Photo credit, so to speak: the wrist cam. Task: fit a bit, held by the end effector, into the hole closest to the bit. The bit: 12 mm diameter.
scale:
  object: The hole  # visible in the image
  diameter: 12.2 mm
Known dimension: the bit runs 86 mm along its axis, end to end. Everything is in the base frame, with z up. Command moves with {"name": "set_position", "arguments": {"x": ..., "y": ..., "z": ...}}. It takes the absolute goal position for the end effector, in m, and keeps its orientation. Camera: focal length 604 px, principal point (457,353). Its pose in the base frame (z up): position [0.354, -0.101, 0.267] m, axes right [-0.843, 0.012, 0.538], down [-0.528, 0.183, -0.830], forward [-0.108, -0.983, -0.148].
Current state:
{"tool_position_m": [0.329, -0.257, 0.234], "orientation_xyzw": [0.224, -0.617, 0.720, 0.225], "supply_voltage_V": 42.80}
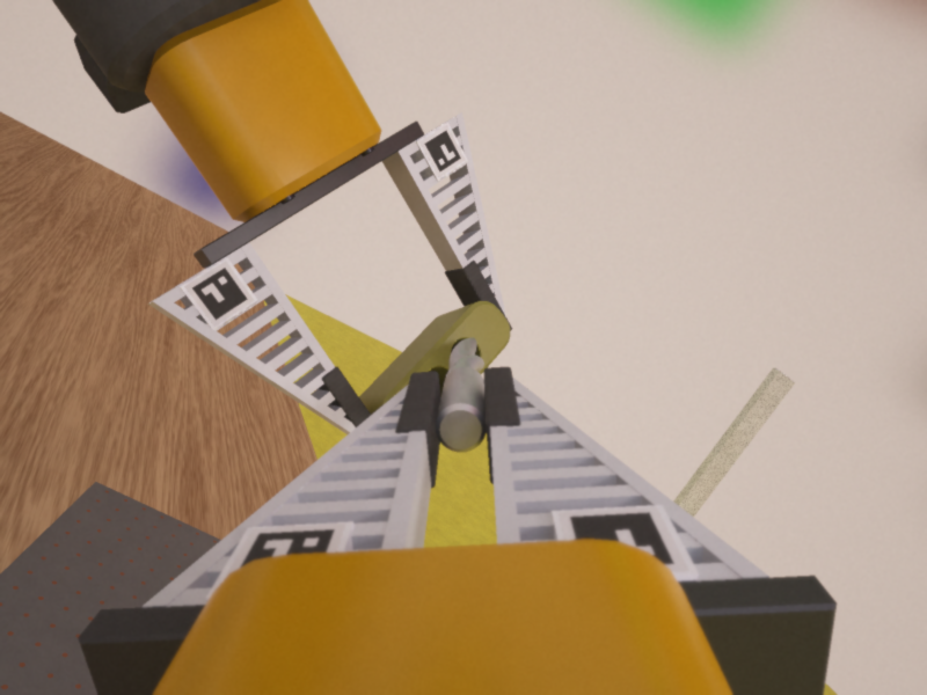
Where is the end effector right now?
[0.329, -0.257, 0.234]
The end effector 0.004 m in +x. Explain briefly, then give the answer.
Now at [0.329, -0.257, 0.234]
Move by [0.004, 0.000, 0.000]
x: 0.329 + 0.004 = 0.333
y: -0.257 + 0.000 = -0.257
z: 0.234 + 0.000 = 0.234
Final answer: {"name": "set_position", "arguments": {"x": 0.333, "y": -0.257, "z": 0.234}}
